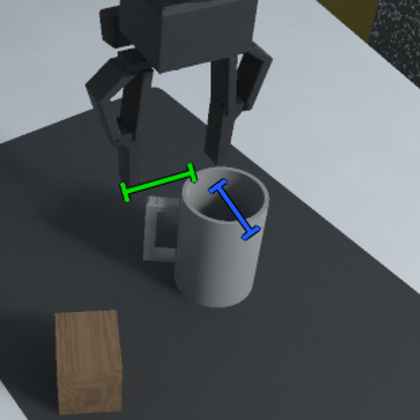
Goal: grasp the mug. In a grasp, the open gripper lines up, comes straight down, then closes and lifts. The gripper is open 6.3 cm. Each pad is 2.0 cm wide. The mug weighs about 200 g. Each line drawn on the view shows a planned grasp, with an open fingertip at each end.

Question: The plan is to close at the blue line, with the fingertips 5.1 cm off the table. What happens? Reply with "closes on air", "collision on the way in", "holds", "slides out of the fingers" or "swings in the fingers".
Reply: collision on the way in
